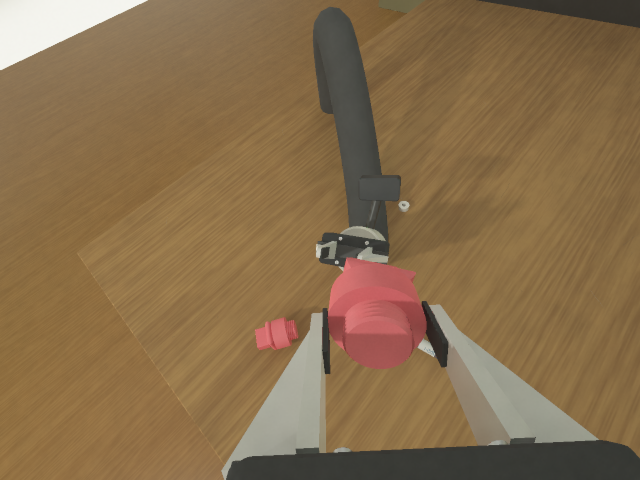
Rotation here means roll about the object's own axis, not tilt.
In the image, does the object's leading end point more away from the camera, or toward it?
away
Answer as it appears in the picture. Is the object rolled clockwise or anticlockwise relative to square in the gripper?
clockwise
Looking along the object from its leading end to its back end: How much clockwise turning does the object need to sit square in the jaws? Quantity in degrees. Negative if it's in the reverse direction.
16
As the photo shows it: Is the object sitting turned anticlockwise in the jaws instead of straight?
no
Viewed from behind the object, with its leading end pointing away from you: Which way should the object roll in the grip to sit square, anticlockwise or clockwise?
anticlockwise
